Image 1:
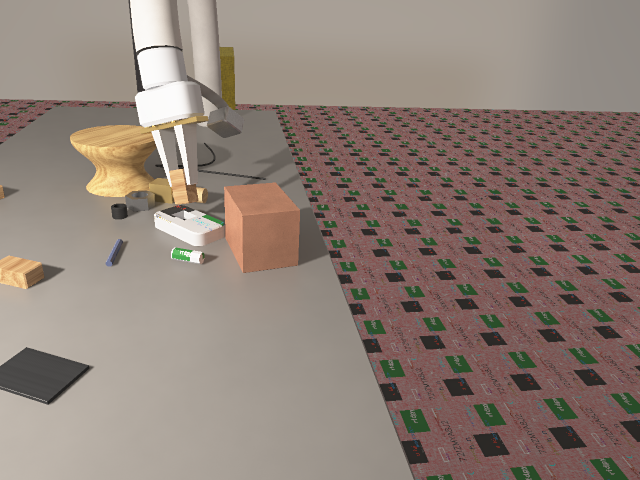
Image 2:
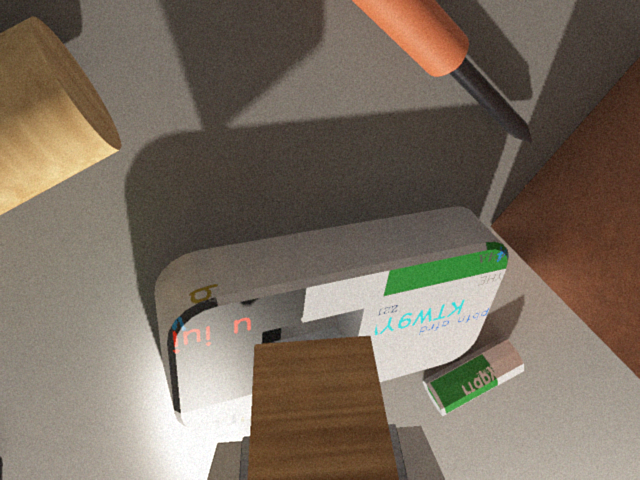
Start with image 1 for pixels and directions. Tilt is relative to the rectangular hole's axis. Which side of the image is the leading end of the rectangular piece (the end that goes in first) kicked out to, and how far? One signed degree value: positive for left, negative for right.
-6.6°

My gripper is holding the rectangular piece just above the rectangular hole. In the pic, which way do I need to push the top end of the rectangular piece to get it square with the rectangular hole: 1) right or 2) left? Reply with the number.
1

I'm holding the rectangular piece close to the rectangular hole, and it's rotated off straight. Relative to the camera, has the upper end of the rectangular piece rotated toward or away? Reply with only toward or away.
away

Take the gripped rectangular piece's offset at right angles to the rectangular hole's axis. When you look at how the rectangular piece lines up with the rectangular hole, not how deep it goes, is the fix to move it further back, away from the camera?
No

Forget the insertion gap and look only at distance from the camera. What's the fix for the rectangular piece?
Move it toward the camera.

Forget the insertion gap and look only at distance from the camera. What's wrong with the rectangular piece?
Too far from the camera.

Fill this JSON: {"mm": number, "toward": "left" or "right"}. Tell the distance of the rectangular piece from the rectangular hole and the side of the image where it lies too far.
{"mm": 4.4, "toward": "right"}

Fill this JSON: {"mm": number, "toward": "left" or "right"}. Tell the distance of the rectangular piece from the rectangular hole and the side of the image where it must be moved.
{"mm": 4.4, "toward": "left"}

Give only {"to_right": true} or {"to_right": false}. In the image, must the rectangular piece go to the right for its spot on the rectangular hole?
{"to_right": false}
